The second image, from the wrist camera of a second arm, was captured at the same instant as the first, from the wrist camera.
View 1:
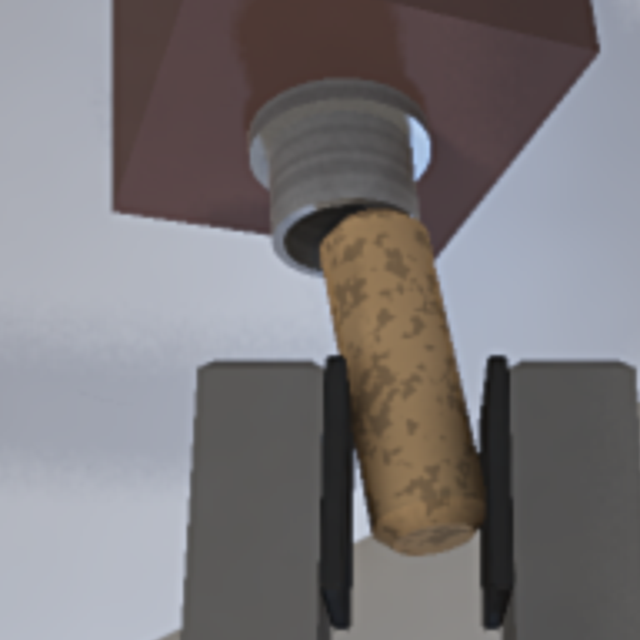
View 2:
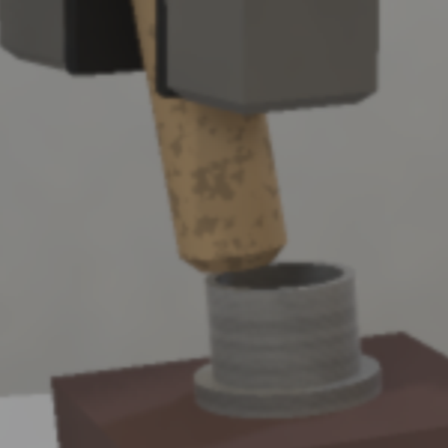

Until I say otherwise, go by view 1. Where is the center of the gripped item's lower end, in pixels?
[371, 231]
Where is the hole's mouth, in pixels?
[347, 240]
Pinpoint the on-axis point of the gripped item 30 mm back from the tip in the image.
[424, 490]
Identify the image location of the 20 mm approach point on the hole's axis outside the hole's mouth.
[359, 408]
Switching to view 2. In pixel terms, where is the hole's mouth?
[280, 275]
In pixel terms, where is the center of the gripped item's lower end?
[236, 265]
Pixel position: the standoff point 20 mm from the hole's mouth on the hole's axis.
[266, 92]
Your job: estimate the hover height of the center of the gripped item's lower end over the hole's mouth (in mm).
1 mm
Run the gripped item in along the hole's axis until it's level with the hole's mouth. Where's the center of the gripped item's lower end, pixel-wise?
[237, 278]
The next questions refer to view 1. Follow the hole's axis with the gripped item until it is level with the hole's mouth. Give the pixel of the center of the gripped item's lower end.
[370, 220]
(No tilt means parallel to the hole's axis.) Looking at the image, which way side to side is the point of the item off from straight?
Left
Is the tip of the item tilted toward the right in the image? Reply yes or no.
no
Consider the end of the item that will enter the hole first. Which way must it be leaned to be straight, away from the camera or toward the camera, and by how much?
Toward the camera, 2°
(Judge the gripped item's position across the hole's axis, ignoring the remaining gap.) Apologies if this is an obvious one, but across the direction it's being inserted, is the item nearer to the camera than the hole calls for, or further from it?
nearer
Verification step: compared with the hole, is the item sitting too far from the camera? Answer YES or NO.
NO
